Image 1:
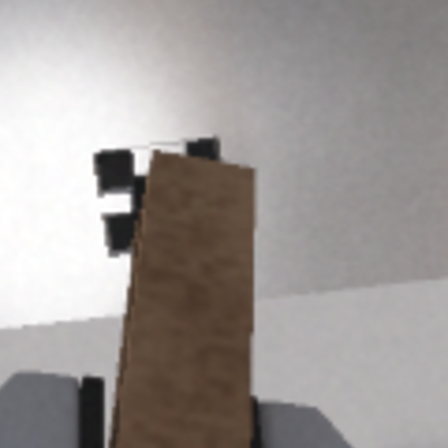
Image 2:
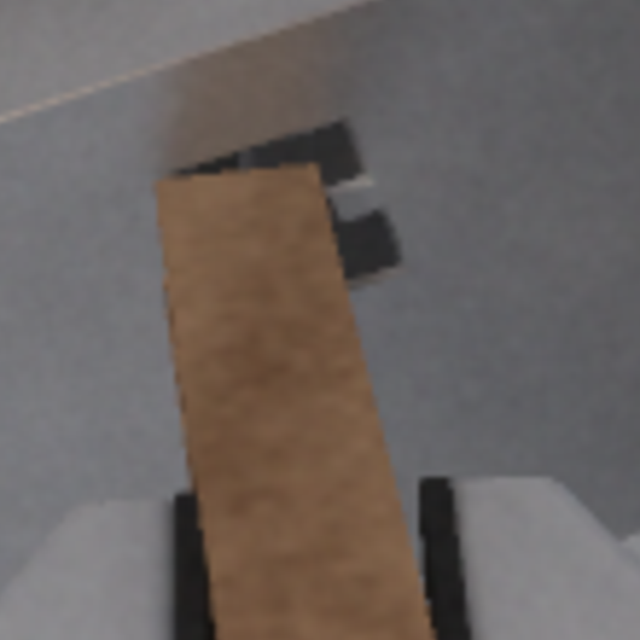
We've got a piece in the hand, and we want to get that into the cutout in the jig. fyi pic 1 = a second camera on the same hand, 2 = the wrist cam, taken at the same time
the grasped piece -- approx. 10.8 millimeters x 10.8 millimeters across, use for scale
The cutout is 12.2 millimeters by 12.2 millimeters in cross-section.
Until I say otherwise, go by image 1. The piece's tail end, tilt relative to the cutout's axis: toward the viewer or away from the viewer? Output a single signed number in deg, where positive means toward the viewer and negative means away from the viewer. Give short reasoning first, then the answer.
If it were straight, the piece would be seen about 32° from end-on
It's seen about 33° from end-on
Its tail end leans 33 - 32 = 1° away from the viewer, so its leading end points toward the viewer
Final answer: -1
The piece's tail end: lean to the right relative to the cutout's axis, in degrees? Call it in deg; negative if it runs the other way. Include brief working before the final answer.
Leading end at (194,201)
30 mm back along its center line: (181,382)
If it were straight, that would be at (210,378)
The difference has a component of 30.2 px to the left
At about 11.18 px/mm, that's 30.2 / 11.18 = 2.7 mm
Its tail end leans asin(2.7 / 30) = 5° that way, so its leading end points to the right
Final answer: -5
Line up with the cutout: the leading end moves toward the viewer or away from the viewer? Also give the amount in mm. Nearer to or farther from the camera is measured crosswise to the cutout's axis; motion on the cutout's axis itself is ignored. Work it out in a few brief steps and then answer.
Image 1: leading end at (194,201), cutout at (161,198)
Image 2: leading end at (240,241), cutout at (288,224)
Let g be the gap along the axis, d the offset away from image 1's camera, and s the offset to the right in image 1
s ≈ 3.3 mm
In image 1 it looks 0.6 mm out along the axis: 0.53 g + 0.85 d - 0.01 s = 0.6
In image 2 it looks 0.9 mm out along the axis: 0.53 g - 0.82 d + 0.22 s = 0.9
Solving: g = 0.8 mm, d = 0.3 mm
Final answer: toward, 0.3 mm
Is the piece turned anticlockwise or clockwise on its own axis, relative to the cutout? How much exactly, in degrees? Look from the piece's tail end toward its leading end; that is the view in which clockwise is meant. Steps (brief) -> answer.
Across its leading end, its midline runs from (143,192) to (244,211)
Matched to the cutout, that would run from (142,205) to (245,198)
So it's rolled about 17° clockwise
Final answer: clockwise, 17 degrees
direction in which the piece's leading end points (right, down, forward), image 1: [0.04, -0.57, 0.82]
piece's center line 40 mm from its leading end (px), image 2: (310,612)
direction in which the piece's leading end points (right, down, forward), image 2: [-0.13, -0.52, 0.84]
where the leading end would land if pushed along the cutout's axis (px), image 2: (240,235)
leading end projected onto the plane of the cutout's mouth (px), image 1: (193,198)
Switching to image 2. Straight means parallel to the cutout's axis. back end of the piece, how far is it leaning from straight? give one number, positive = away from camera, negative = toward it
-2°
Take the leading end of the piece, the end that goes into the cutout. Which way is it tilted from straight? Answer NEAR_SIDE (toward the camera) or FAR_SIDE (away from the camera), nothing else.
FAR_SIDE
